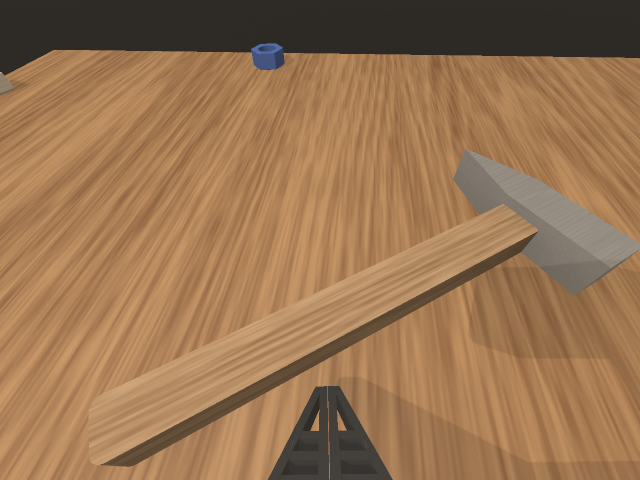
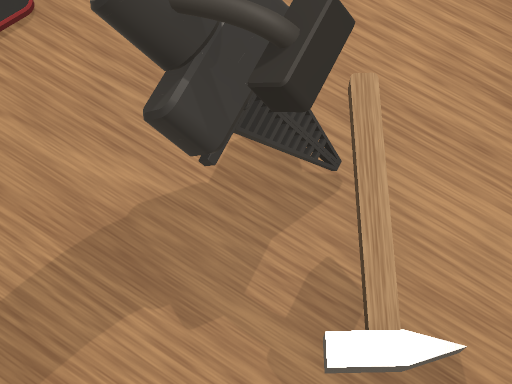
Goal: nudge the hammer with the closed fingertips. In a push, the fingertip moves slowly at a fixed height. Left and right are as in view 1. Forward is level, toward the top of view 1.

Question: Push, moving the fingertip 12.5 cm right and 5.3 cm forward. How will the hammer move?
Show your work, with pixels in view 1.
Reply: The push goes from [327, 392] to [627, 250].
In view 1, it goes mostly right.
The center of mass is at [516, 229].
The push's line passes below the center of mass.
Pushing right, below the center of mass, turns it counterclockwise.
Answer: It slides, and turns counterclockwise by about 35° (seen from above).

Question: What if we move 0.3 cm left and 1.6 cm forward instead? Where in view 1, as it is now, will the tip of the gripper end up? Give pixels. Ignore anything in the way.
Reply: [318, 342]

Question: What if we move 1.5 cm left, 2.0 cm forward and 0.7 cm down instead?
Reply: [286, 338]

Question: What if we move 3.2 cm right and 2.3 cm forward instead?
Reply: [415, 320]
